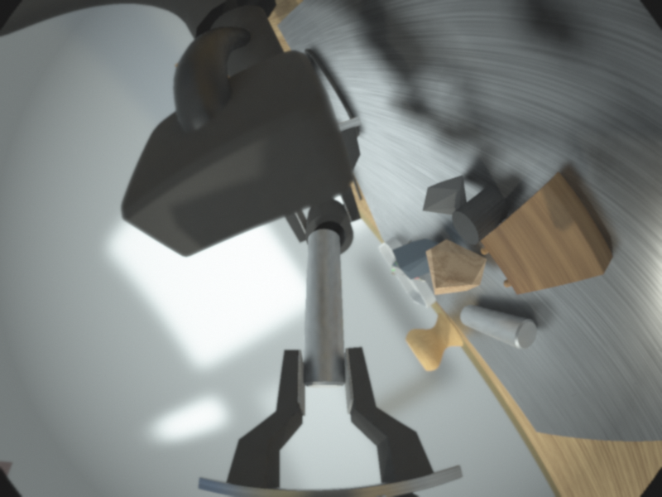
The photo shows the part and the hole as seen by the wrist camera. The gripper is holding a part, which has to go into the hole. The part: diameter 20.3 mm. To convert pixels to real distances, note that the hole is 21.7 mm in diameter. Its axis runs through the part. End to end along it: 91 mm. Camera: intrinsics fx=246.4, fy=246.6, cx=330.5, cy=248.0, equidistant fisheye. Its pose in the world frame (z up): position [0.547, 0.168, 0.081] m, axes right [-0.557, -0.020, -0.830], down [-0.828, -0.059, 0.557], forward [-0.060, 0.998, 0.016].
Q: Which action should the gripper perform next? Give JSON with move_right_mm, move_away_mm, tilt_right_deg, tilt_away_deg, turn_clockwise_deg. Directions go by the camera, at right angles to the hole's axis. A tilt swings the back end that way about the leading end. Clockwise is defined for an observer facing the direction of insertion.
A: {"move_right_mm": 3.8, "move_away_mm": 3.1, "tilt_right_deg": 3, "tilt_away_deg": -24, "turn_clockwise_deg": 0}
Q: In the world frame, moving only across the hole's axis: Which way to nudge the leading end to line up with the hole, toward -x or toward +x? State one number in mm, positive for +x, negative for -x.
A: -4.3
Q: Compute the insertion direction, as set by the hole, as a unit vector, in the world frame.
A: [0.37, 0.90, -0.21]
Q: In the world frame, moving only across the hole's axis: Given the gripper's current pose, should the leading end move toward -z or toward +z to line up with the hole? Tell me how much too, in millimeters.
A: -z, 2.0 mm
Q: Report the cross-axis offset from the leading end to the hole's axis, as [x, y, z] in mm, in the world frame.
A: [-4.3, 1.3, -2.0]
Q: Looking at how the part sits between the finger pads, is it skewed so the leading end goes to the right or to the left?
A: right
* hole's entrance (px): (329, 236)
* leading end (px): (324, 237)
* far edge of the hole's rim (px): (330, 250)
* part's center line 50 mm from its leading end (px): (323, 310)
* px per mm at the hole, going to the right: 1.5
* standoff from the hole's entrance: 8.1 mm
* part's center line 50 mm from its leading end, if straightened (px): (326, 284)
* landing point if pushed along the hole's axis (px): (323, 232)
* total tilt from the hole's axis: 24.5°
